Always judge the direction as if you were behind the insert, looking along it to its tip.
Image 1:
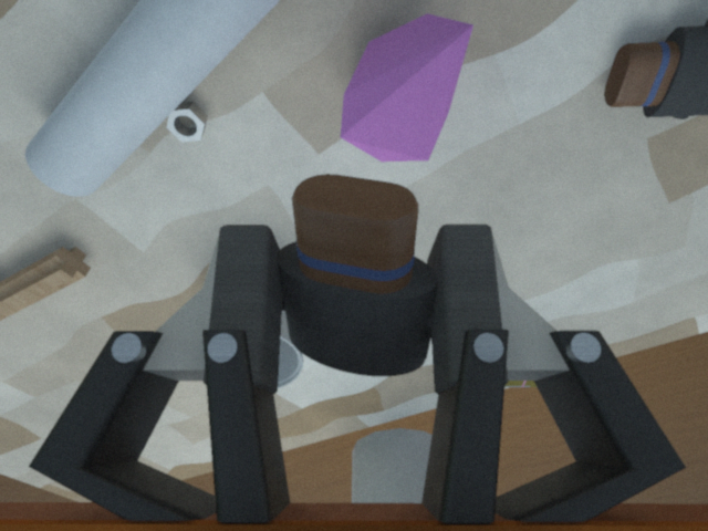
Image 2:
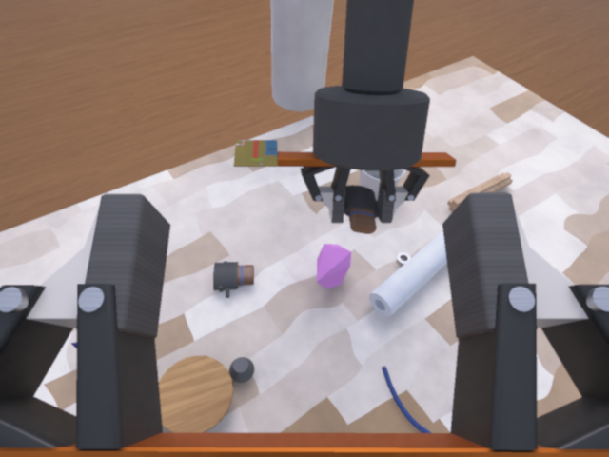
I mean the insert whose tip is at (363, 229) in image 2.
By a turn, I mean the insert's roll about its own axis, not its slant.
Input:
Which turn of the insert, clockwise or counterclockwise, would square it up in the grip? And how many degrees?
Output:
16 degrees clockwise
